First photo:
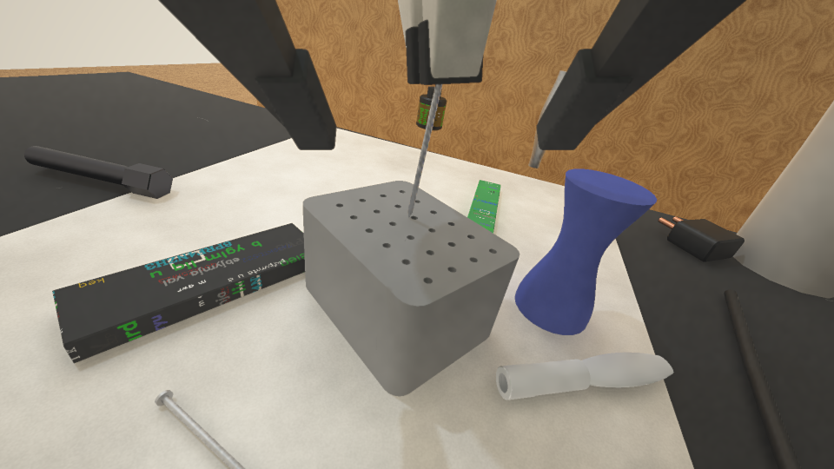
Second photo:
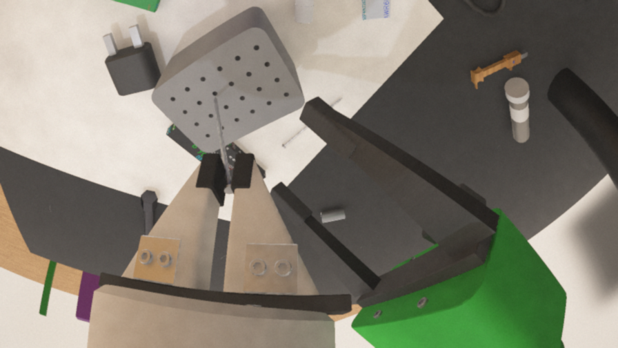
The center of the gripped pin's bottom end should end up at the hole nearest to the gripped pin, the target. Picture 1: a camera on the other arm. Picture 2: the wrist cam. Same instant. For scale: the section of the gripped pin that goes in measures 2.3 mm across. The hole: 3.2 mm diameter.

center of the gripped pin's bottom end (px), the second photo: [215, 97]
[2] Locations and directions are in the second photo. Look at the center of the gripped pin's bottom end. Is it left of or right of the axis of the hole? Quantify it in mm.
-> right, 0.6 mm
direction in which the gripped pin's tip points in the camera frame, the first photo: [-0.19, 0.74, 0.65]
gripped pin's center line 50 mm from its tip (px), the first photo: [433, 107]
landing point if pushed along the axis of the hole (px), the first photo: [408, 217]
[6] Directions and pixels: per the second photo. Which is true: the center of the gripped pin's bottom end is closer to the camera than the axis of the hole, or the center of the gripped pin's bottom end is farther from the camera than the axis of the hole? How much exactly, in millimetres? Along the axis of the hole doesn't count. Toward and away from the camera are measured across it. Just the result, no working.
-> farther, 2.4 mm
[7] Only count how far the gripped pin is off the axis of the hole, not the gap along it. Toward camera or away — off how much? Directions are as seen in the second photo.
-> 2.4 mm away from the camera.
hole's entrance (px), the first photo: [414, 217]
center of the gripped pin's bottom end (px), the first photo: [408, 217]
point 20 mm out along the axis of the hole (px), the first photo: [420, 176]
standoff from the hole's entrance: 0.2 mm
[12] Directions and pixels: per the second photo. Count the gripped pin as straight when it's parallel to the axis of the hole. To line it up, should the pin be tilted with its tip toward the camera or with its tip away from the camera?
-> Tilt it 4° with its tip toward the camera.
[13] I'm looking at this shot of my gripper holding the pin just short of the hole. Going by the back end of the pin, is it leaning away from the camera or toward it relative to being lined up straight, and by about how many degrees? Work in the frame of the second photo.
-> Toward the camera, 4°
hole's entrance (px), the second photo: [214, 93]
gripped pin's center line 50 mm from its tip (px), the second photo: [223, 152]
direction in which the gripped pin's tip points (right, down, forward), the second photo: [-0.32, -0.70, 0.64]
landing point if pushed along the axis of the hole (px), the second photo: [215, 97]
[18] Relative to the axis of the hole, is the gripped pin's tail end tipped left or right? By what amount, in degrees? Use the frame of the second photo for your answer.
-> right, 9°
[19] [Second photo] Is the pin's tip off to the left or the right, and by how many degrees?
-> The left, 9°
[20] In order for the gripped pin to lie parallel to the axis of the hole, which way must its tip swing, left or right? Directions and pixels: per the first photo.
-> right
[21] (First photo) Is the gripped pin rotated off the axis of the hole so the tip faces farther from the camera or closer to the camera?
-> farther
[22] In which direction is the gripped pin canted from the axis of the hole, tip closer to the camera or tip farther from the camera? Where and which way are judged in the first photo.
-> farther
